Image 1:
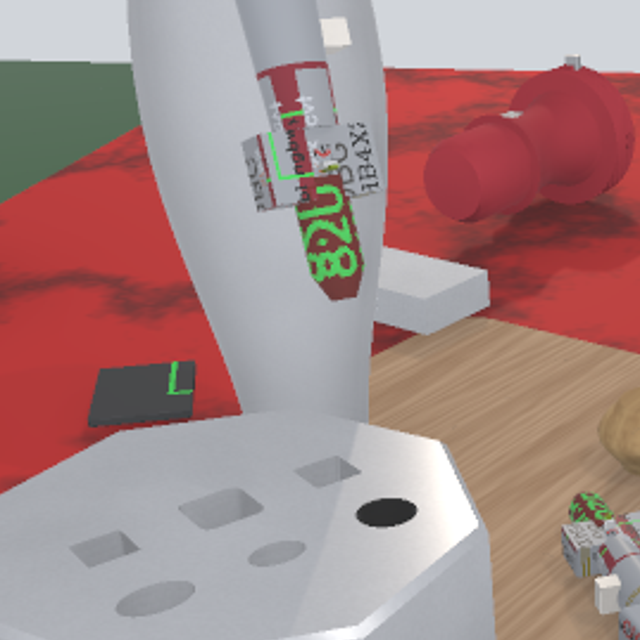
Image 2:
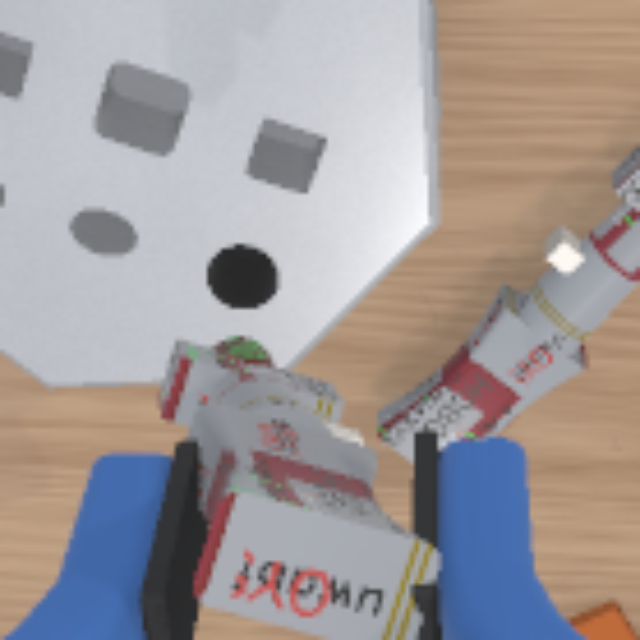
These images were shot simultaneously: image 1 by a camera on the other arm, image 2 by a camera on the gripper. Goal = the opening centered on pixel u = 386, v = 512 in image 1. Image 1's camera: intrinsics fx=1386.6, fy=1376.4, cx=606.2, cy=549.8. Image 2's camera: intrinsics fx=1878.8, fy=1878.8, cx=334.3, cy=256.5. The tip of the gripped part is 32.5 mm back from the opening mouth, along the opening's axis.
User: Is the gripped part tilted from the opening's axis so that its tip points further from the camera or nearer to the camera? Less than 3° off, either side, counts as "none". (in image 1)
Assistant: nearer
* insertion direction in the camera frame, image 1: [0.01, 0.86, 0.51]
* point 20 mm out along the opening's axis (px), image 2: (226, 354)
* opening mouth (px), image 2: (242, 277)
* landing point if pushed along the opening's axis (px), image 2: (260, 236)
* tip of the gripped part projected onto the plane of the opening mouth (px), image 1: (367, 496)
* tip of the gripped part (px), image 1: (344, 299)
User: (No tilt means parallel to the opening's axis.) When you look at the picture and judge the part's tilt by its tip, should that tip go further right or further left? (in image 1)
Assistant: The tip should go further left.
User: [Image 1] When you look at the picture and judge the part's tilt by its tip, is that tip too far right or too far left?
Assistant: The tip is too far right.
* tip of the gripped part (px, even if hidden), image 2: (235, 364)
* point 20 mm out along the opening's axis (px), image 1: (373, 393)
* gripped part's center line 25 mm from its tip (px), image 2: (254, 414)
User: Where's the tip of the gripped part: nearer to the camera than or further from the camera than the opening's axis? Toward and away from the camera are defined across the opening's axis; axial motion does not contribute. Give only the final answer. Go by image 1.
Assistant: further
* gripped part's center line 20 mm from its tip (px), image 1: (312, 158)
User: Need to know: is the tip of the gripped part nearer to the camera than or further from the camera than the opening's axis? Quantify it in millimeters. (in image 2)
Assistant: nearer, 6 mm
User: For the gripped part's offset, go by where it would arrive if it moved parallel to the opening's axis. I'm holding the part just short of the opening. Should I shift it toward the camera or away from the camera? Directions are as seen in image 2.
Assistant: I should shift it away from the camera.
